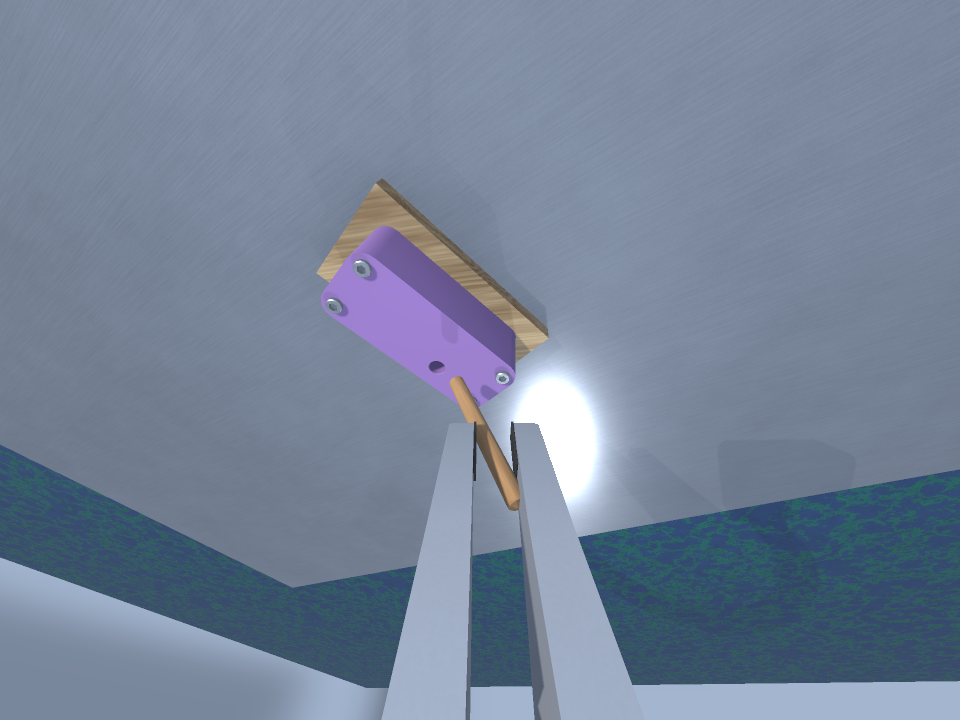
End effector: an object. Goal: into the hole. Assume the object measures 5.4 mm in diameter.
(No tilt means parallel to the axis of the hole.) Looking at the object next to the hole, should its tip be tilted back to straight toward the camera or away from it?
Its tip should be tilted back toward the camera.
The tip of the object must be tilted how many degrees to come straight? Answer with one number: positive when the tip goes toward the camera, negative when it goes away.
+11°
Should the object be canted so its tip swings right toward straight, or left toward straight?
Right
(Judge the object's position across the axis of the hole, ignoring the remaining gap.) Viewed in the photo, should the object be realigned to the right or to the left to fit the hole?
Left
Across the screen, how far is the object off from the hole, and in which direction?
8.3 mm to the right
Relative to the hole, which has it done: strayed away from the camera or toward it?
toward
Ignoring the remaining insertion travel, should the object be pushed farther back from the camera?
Yes.
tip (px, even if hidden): [456, 381]
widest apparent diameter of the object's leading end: 12 px
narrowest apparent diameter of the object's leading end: 9 px
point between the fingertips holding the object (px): [493, 429]
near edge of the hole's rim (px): [438, 361]
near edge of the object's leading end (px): [457, 376]
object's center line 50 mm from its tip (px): [512, 492]
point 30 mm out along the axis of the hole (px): [420, 426]
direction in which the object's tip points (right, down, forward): [-0.34, -0.52, 0.79]
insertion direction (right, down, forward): [0.09, -0.62, 0.78]
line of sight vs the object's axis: 39°
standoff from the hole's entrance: 9.0 mm
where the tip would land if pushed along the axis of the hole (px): [459, 366]
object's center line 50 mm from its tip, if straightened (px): [429, 511]
